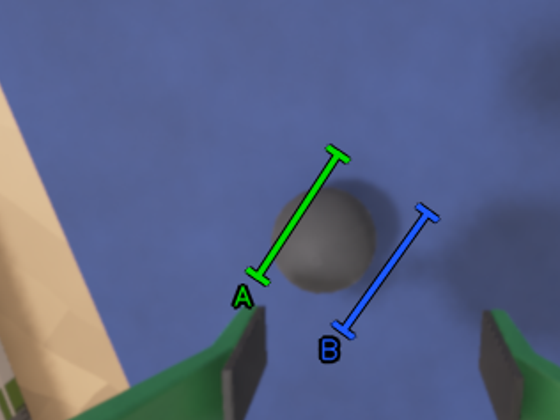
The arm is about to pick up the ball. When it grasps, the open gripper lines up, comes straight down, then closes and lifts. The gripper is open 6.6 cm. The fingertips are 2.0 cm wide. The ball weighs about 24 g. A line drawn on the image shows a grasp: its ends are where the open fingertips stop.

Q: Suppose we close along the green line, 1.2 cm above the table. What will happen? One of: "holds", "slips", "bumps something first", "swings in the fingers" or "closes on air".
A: holds
